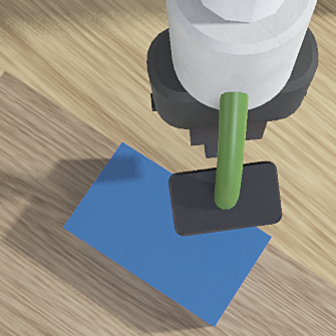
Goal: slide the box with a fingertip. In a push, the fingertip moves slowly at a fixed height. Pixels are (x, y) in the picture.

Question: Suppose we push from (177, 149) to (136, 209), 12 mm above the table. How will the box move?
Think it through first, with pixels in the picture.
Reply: In the picture, it goes mostly down.
The center of mass is at (168, 236).
The push's line passes left of the center of mass.
Pushing down, left of the center of mass, turns it counterclockwise.
Answer: It slides, and turns counterclockwise by about 30° (seen from above).
